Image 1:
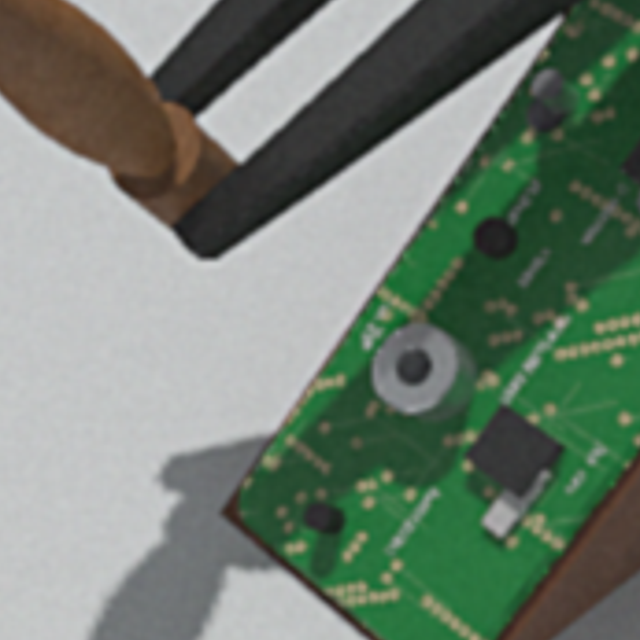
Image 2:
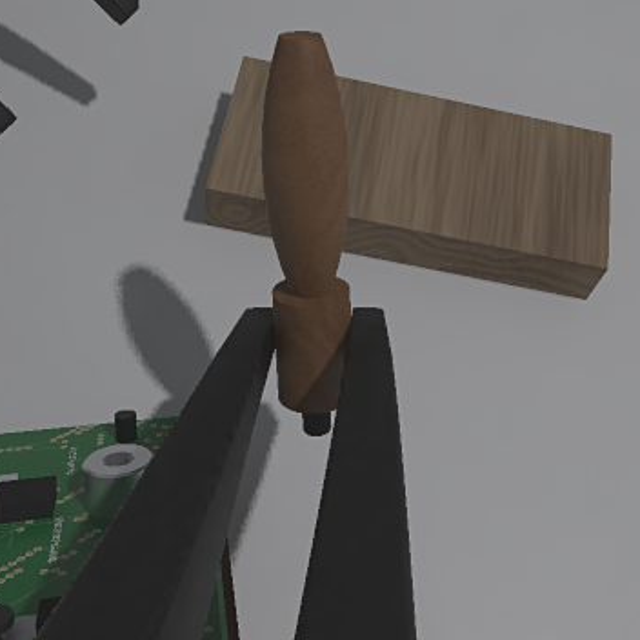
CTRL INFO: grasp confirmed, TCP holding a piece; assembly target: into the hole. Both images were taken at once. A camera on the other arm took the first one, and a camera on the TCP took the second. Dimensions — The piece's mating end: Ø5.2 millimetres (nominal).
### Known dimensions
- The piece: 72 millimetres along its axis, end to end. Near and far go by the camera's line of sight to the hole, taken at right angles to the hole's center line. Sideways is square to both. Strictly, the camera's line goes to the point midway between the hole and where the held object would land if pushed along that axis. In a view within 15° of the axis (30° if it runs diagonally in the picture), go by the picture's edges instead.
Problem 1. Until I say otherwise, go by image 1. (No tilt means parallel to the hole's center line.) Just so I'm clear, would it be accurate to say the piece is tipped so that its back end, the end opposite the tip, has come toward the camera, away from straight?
Yes

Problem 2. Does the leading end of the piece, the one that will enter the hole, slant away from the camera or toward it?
away

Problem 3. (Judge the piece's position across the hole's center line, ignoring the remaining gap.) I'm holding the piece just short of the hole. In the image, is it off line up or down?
up

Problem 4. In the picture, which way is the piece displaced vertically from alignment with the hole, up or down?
Up

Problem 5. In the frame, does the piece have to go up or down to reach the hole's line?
It has to go down in the frame.

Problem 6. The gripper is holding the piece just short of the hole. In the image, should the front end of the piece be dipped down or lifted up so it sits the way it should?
up

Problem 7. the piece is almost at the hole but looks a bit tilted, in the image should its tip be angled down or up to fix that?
its tip should be angled up.

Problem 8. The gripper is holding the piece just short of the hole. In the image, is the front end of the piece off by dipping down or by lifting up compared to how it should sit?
down

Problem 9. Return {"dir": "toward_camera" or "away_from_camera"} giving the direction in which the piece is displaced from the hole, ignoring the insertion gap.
{"dir": "away_from_camera"}

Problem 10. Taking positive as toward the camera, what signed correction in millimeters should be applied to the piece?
+34.3 mm

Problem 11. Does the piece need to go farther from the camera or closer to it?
Closer to the camera, by 34.3 mm.
